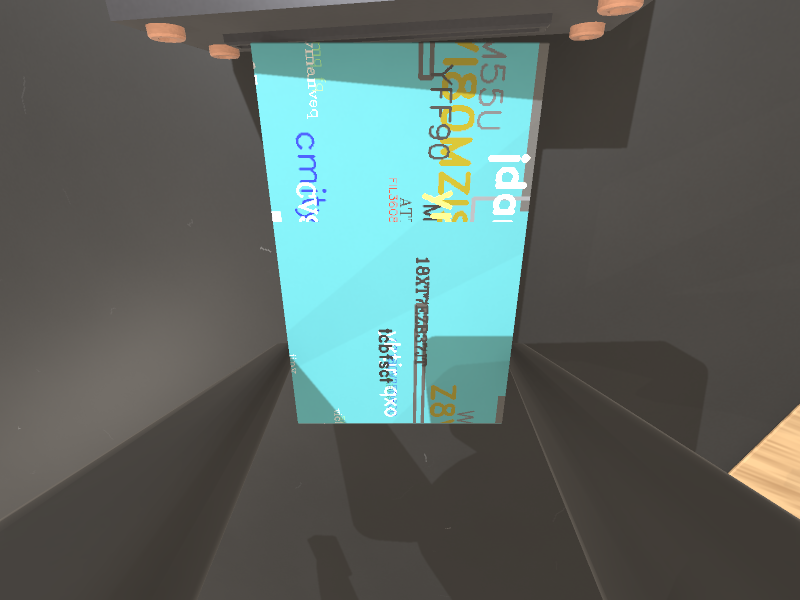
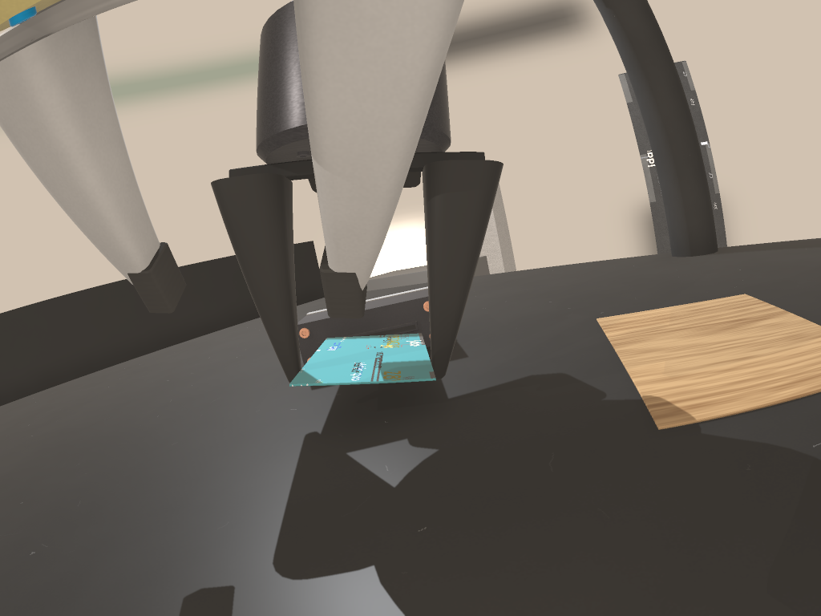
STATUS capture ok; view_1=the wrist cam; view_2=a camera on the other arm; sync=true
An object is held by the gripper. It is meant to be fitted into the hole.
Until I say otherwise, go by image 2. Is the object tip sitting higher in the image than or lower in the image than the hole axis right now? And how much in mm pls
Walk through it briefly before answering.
Leading end at (374, 336), hole at (367, 336)
Gap along the axis ≈ 0.7 mm
Pushed straight in, it lands at (374, 336)
Its miss has a component of 0.7 px toward the top of the picture
Scale that way ≈ 1.72 px/mm
Offset = 0.7 / 1.72 = 0.4 mm
Answer: 0.4 mm higher
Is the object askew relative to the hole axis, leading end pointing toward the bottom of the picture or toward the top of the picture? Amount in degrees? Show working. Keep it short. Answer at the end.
Leading end at (374, 336)
50 mm back along its center line: (368, 358)
If it were straight, that would be at (370, 359)
The difference has a component of 0.7 px toward the top of the picture
At about 2.16 px/mm, that's 0.7 / 2.16 = 0.3 mm
Its back end leans asin(0.3 / 50) = 0° that way
Answer: 0°
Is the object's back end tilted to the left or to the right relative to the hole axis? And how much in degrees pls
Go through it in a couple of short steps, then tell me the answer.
Leading end at (374, 336)
50 mm back along its center line: (368, 358)
If it were straight, that would be at (370, 359)
The difference has a component of 2.1 px to the left
At about 2.23 px/mm, that's 2.1 / 2.23 = 0.9 mm
Its back end leans asin(0.9 / 50) = 1° that way, so its leading end points to the right
Answer: 1° left
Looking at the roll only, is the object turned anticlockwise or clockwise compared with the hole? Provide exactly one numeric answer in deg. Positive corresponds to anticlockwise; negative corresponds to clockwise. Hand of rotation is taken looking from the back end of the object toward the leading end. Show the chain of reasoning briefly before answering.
Across its leading end, its midline runs from (329, 338) to (419, 334)
Matched to the hole, that would run from (330, 345) to (418, 326)
So it's rolled about 9° clockwise
Answer: -9
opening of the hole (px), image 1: (380, 39)
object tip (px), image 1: (400, 42)
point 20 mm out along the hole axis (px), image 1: (384, 156)
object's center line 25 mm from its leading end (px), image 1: (400, 185)
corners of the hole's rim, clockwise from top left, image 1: (234, 46), (541, 27), (539, 31), (242, 48)
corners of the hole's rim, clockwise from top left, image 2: (320, 344), (415, 324), (416, 328), (321, 348)
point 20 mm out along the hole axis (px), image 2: (365, 344)
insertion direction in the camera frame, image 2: [-0.05, -0.14, 0.99]
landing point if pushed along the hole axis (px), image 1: (399, 38)
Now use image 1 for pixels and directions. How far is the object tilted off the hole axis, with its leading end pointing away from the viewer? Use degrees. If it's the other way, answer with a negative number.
0
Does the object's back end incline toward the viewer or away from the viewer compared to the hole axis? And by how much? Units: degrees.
0°
